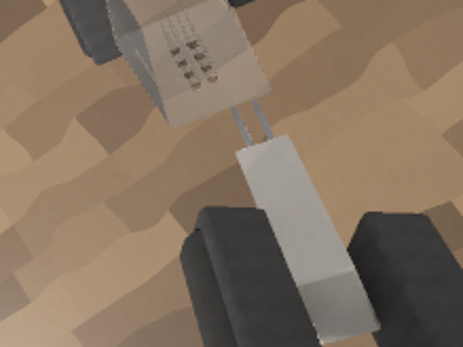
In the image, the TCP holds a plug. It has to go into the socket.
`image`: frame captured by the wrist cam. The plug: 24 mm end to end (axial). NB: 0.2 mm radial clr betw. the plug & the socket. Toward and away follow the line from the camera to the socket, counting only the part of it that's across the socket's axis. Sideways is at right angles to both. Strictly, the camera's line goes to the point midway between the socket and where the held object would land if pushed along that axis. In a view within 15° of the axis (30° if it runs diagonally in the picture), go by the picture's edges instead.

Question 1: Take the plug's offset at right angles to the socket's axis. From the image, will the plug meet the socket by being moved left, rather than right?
Yes
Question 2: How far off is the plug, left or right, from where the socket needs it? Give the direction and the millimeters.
4 mm right
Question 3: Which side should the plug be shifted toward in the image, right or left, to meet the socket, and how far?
Left, 4 mm
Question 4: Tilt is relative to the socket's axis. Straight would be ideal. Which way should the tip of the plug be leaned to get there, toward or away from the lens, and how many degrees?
Toward the lens, 2.6°
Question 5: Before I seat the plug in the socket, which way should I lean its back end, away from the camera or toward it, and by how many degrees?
Away from the camera, by 2.6 degrees.
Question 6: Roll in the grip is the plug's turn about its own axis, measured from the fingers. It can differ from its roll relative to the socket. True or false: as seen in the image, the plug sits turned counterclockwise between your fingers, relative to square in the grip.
True
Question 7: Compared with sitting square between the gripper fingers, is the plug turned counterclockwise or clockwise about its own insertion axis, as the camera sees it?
Counterclockwise
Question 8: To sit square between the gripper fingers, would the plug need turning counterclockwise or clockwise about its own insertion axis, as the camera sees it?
Clockwise
